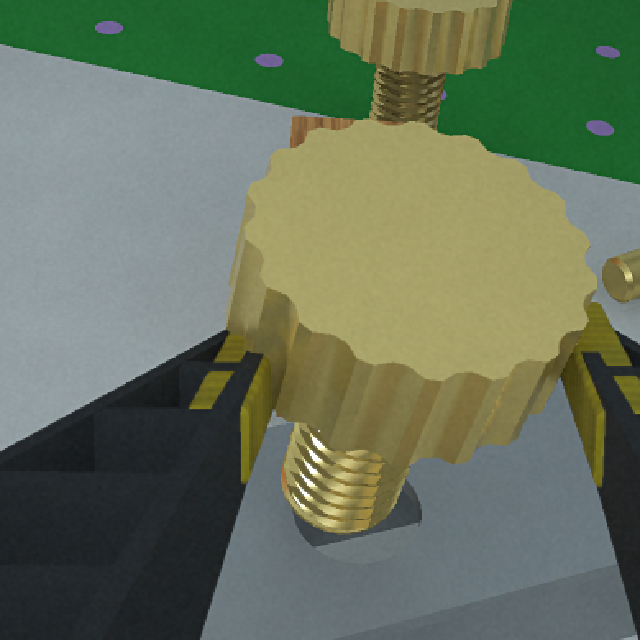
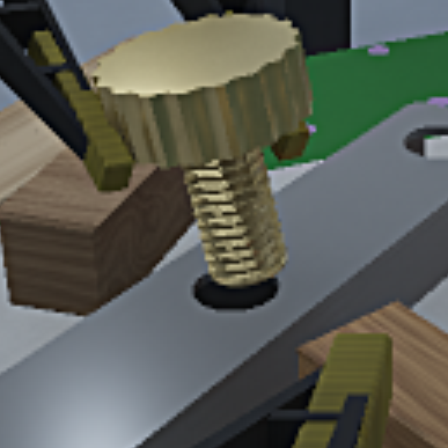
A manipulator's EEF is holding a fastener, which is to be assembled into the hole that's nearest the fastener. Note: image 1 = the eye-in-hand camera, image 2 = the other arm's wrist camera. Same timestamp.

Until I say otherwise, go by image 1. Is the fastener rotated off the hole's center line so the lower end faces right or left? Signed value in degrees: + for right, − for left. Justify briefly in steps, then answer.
Lower end at (338, 483)
30 mm back along its center line: (390, 335)
If it were straight, that would be at (361, 309)
The difference has a component of 32.1 px right
At about 8.64 px/mm, that's 32.1 / 8.64 = 3.7 mm
Its top leans asin(3.7 / 30) = 7° that way, so its lower end points left
So: -7
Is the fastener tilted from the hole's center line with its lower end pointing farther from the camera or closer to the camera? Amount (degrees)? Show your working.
If it were straight, the fastener would be seen about 41° from end-on
It's seen about 35° from end-on
Its top leans 41 - 35 = 6° closer to the camera, so its lower end points farther from the camera
So: Farther, 6°
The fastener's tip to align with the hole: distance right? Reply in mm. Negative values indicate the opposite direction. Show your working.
Lower end at (338, 483), hole at (357, 509)
Gap along the axis ≈ 4.0 mm
Pushed straight in, it lands at (336, 503)
Its miss has a component of 22.0 px left
Scale that way ≈ 7.54 px/mm
Offset = 22.0 / 7.54 = 2.9 mm
So: 2.9
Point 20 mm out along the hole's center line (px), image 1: (373, 401)
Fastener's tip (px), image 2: (249, 267)
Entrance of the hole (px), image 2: (236, 287)
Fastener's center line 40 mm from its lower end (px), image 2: (203, 83)
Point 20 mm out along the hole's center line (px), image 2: (230, 199)
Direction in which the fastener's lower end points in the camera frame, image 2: [0.14, 0.88, 0.45]
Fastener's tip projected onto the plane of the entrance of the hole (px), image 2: (250, 284)
